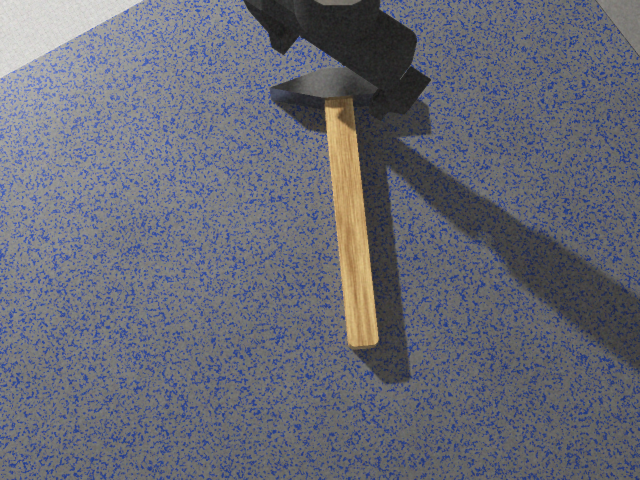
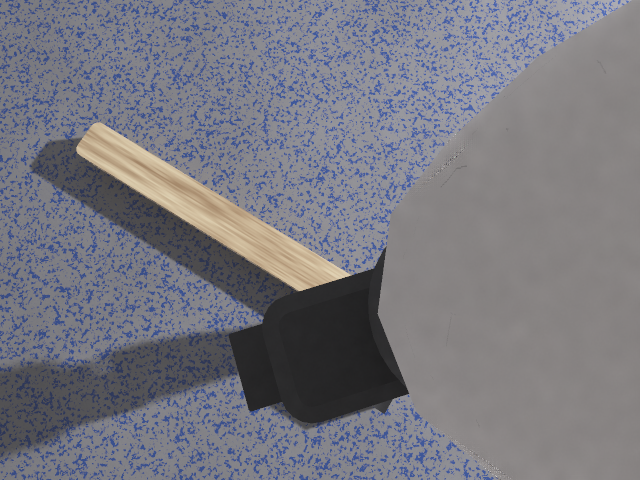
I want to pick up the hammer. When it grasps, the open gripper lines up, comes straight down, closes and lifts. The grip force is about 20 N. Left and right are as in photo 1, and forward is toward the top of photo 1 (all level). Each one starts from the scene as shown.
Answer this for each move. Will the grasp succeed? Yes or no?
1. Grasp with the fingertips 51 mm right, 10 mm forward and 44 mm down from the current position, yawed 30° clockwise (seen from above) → No
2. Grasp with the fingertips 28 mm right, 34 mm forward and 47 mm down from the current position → No
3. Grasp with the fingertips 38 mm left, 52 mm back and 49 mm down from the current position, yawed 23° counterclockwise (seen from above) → No
